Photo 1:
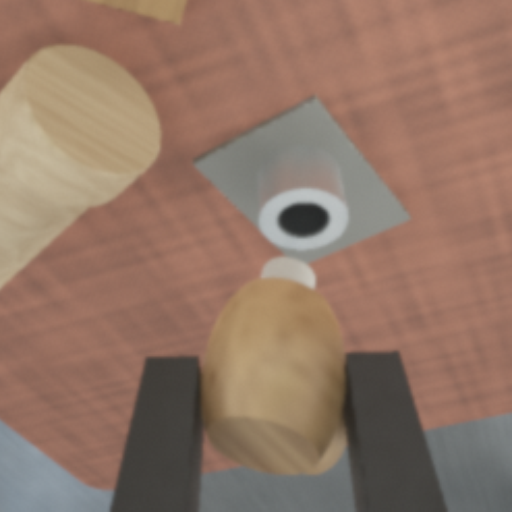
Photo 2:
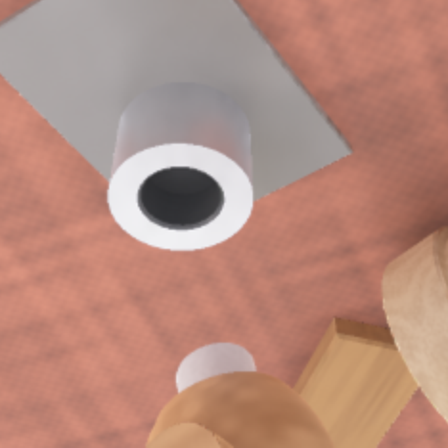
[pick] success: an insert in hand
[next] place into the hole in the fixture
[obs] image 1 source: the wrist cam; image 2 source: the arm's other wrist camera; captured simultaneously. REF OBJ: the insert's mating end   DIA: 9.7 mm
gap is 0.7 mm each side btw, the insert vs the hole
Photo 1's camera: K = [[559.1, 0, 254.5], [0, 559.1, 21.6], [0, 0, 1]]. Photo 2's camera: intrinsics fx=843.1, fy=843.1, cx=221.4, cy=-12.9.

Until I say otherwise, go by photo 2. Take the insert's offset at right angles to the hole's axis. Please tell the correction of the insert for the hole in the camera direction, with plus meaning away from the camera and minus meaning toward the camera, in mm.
-8.8 mm
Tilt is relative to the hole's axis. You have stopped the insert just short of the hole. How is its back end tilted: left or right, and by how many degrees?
Right, 11.4°
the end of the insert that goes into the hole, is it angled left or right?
left
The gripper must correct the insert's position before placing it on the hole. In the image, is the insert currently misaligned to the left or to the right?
To the right
